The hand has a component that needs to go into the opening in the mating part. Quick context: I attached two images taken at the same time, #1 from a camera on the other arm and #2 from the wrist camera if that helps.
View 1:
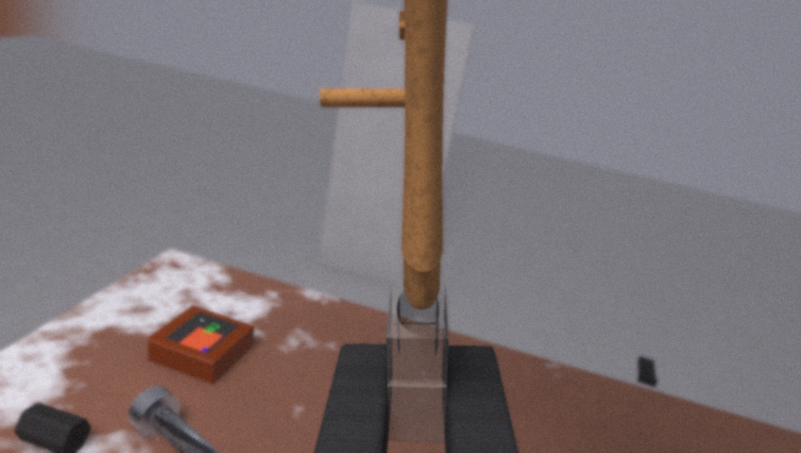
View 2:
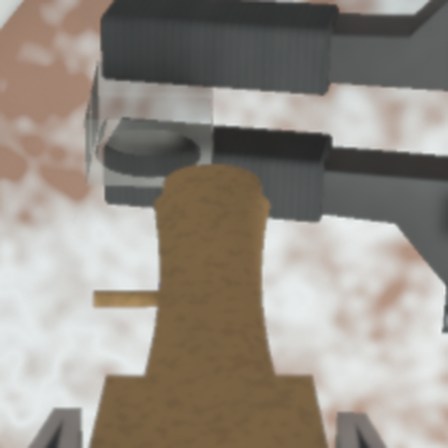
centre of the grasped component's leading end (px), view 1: (421, 286)
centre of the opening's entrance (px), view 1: (418, 307)
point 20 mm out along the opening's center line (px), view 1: (419, 198)
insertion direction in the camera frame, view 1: [0.00, 0.88, 0.47]
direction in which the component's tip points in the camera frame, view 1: [0.00, 0.88, 0.48]
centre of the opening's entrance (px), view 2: (148, 153)
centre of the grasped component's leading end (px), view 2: (211, 182)
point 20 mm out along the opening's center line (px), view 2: (139, 218)
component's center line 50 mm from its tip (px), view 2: (209, 388)
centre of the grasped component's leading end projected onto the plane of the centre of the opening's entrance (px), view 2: (213, 151)
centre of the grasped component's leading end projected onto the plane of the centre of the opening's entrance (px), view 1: (420, 339)

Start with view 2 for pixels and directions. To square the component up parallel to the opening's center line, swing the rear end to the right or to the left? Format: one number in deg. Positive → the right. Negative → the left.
-1

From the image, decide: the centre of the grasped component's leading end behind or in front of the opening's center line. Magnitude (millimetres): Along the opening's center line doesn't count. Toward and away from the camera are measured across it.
in front, 1 mm

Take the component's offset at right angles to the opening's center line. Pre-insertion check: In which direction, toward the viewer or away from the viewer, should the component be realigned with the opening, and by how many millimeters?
Away from the viewer, 1 mm

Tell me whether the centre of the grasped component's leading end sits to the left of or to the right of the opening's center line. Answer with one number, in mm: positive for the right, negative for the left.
9

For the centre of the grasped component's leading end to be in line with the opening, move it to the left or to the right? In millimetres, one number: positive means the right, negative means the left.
-9
